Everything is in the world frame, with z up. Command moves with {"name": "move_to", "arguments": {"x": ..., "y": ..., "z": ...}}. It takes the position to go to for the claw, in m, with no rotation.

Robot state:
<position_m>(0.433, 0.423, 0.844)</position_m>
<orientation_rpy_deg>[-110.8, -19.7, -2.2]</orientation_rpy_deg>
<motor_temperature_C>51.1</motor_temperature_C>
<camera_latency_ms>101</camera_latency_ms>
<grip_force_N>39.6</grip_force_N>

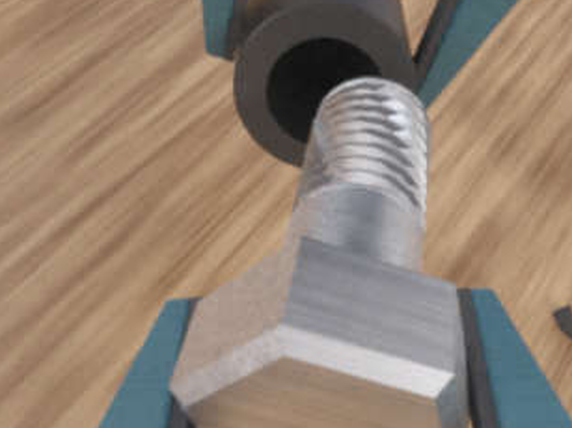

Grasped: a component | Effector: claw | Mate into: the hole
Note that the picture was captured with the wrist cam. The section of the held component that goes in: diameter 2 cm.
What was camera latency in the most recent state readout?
101 ms
